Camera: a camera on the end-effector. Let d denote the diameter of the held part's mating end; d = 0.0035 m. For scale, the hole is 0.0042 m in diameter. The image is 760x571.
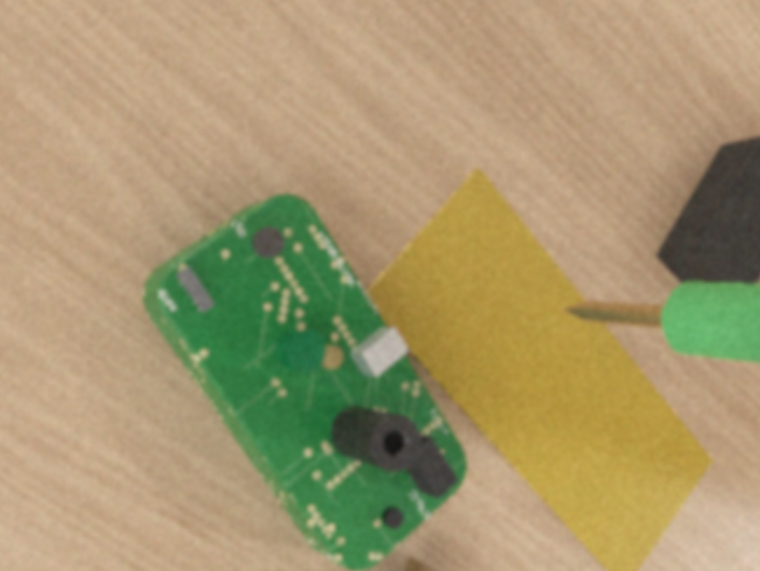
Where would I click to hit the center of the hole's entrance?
[395, 443]
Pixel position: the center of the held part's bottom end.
[564, 309]
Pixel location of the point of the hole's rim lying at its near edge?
[384, 442]
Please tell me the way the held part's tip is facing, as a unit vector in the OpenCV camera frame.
[-0.51, -0.07, 0.86]
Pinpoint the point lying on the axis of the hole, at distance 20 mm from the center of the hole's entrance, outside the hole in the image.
[456, 459]
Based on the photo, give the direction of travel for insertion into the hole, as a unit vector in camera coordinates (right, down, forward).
[-0.42, -0.01, 0.91]
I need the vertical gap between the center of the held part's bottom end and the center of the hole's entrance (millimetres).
16.3 mm
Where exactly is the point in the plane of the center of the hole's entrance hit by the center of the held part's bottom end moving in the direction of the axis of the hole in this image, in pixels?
[508, 310]
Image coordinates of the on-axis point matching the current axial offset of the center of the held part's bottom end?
[443, 456]
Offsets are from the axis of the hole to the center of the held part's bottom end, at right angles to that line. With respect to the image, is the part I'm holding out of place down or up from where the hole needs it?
up
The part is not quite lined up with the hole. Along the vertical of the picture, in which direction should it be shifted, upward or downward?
Downward
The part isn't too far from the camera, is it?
Yes, it is.
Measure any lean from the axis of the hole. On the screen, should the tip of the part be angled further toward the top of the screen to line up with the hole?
No
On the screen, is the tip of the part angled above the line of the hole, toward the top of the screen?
Yes
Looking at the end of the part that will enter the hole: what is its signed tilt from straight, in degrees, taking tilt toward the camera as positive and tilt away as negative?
6°
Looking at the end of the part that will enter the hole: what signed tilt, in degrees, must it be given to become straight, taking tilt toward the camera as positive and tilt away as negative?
-6°
